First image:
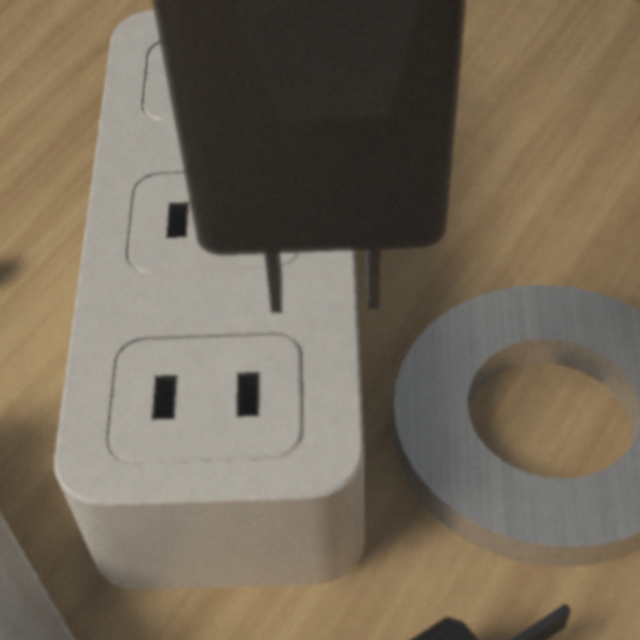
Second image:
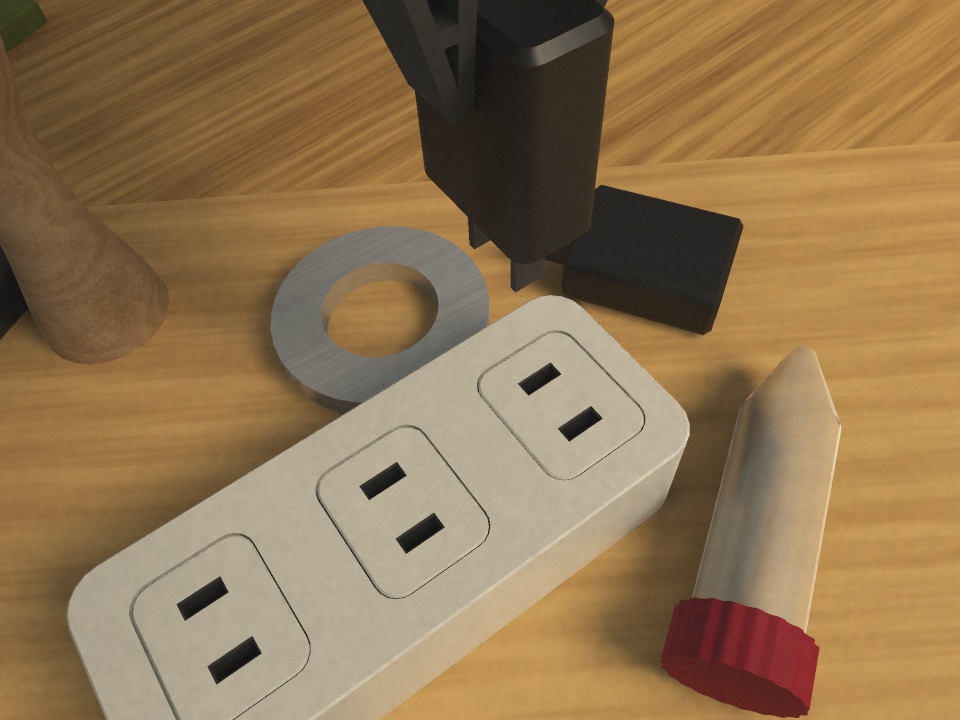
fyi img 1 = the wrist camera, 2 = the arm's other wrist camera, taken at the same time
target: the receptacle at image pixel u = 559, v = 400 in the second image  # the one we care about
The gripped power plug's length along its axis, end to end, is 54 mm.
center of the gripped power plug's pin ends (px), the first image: [324, 294]
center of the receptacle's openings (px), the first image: [206, 395]
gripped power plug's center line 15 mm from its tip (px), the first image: [320, 214]
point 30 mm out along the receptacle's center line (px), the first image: [178, 260]
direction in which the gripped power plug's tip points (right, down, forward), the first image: [0.05, 0.53, 0.84]
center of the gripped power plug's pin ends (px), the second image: [506, 261]
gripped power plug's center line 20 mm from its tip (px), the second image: [505, 180]
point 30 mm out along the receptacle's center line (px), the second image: [566, 309]
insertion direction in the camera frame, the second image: [0.05, 0.55, 0.84]
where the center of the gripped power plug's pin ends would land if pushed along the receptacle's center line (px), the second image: [508, 335]
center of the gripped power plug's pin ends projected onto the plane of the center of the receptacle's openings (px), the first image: [329, 398]
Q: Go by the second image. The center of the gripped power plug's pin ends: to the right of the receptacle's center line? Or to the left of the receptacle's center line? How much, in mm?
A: 10.6 mm left
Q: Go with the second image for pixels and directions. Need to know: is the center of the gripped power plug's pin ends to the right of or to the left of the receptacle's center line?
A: left
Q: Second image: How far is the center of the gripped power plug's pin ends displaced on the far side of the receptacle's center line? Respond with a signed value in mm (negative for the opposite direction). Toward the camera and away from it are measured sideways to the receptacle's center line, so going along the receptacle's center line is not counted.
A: 15.5
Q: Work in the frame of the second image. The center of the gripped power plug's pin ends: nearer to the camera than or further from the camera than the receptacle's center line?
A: further
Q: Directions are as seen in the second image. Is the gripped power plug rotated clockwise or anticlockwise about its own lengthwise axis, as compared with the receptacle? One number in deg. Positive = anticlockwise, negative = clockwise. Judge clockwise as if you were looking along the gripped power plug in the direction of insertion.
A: 0
